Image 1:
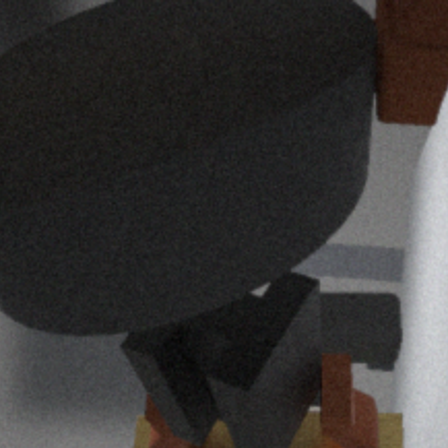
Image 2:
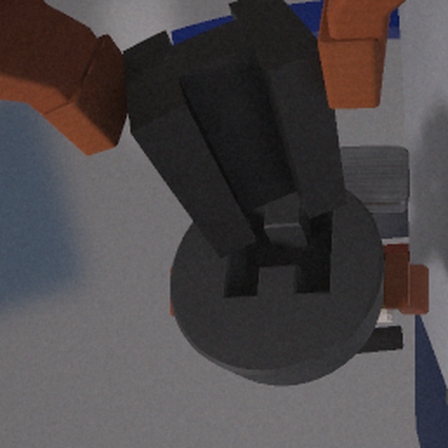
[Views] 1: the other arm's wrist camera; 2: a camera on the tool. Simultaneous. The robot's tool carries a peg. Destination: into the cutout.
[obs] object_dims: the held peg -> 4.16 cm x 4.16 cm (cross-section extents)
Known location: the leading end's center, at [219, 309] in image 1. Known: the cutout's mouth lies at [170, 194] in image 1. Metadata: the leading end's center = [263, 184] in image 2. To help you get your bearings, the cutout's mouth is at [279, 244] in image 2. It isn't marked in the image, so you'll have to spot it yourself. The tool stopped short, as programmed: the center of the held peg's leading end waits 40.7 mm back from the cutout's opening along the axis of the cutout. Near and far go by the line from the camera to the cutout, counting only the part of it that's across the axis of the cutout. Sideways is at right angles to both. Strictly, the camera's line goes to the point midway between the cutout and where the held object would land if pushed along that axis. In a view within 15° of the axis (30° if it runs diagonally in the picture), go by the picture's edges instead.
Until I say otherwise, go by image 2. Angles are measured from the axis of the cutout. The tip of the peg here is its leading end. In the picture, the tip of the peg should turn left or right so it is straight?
right
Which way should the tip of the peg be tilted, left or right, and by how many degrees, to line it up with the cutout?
Right, 2.0 degrees
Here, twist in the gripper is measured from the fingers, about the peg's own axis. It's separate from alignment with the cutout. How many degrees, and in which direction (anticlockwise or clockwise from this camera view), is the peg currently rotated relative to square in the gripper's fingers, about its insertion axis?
24.2°, anticlockwise
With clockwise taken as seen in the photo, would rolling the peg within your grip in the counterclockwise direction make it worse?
Yes
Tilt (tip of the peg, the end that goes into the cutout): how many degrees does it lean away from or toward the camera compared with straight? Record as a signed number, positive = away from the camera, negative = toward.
-3.6°
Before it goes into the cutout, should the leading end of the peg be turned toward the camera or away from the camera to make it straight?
away
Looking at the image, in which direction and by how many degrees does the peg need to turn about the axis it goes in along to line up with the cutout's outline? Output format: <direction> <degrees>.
clockwise 24.2
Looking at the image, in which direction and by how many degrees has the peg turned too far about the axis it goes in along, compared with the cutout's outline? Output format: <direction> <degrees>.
counterclockwise 24.2
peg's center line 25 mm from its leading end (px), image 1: [234, 360]
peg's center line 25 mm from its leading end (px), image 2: [243, 132]
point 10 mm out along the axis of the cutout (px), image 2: [273, 233]
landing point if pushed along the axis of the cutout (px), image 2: [289, 238]
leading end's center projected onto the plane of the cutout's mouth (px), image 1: [185, 199]
